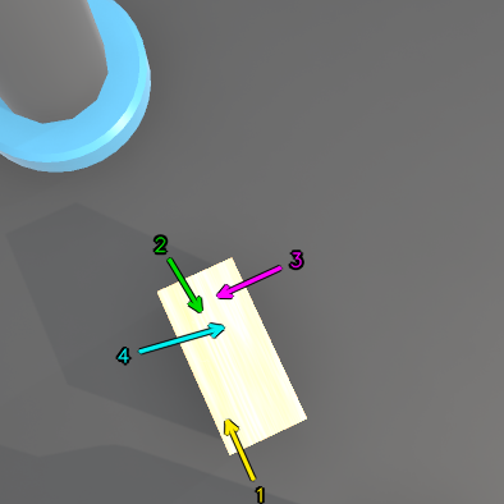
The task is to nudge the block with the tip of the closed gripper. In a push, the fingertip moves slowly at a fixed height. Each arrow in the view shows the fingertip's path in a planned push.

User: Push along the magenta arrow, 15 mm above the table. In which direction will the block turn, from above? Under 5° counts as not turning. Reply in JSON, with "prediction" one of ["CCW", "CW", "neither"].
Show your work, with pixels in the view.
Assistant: The push goes from (279, 268) to (219, 295).
In the view, it goes mostly left.
The center of mass is at (230, 355).
The push's line passes above the center of mass.
Pushing left, above the center of mass, turns it counterclockwise.
Answer: {"prediction": "CCW"}
